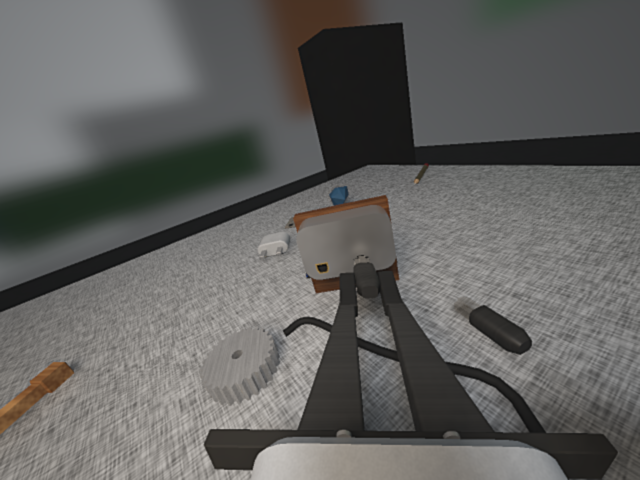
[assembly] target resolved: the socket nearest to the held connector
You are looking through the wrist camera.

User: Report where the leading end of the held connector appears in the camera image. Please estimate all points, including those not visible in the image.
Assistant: (361, 262)
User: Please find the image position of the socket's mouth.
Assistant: (361, 261)
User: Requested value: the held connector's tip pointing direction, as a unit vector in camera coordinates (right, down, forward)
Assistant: [0.03, -0.31, 0.95]
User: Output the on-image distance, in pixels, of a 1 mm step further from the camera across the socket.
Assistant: 1.0
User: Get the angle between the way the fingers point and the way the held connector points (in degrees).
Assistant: 7
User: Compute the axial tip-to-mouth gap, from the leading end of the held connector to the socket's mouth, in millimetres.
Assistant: 3.8
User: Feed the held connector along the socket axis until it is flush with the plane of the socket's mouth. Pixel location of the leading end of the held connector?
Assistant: (361, 259)
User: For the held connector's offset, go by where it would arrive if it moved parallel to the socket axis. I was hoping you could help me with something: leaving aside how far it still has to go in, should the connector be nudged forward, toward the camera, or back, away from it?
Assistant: back
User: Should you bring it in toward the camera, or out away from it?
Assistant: Out away from it
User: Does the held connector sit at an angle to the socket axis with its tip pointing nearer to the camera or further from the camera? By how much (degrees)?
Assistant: 6° further
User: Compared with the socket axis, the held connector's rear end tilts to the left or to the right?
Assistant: Right
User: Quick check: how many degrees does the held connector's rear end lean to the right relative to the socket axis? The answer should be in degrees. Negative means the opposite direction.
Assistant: 3
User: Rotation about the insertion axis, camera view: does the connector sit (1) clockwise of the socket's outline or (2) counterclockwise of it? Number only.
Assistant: 1
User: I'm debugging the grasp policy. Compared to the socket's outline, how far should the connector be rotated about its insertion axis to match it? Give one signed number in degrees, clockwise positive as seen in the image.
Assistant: -9°
